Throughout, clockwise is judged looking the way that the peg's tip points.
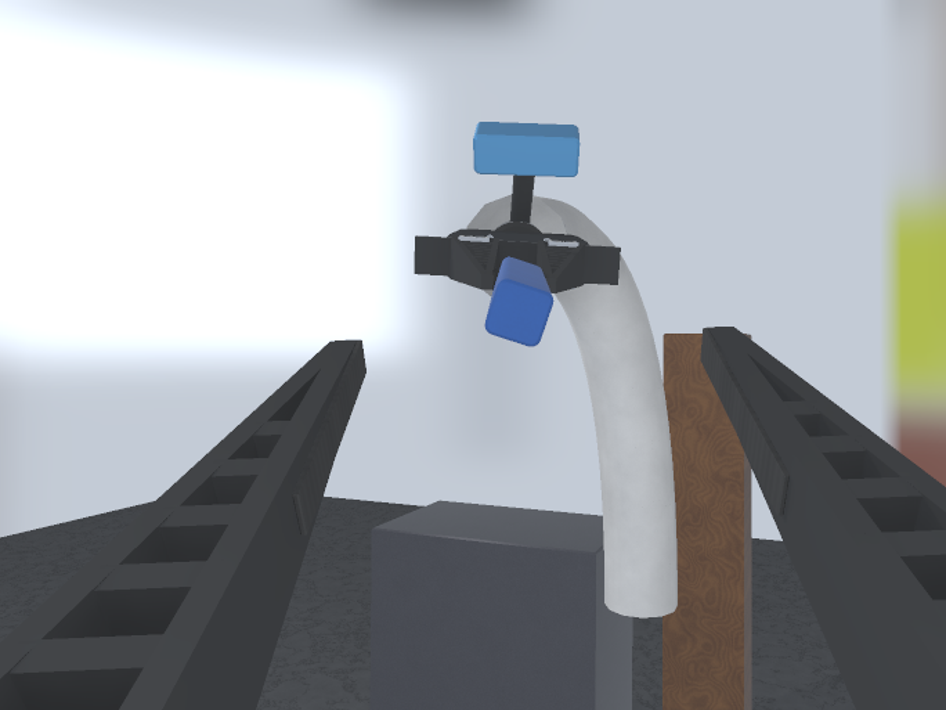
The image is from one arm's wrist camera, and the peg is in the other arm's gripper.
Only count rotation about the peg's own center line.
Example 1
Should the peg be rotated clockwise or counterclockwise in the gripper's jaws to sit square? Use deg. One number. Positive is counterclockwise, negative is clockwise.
-15
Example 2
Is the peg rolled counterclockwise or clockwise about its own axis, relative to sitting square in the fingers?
Counterclockwise
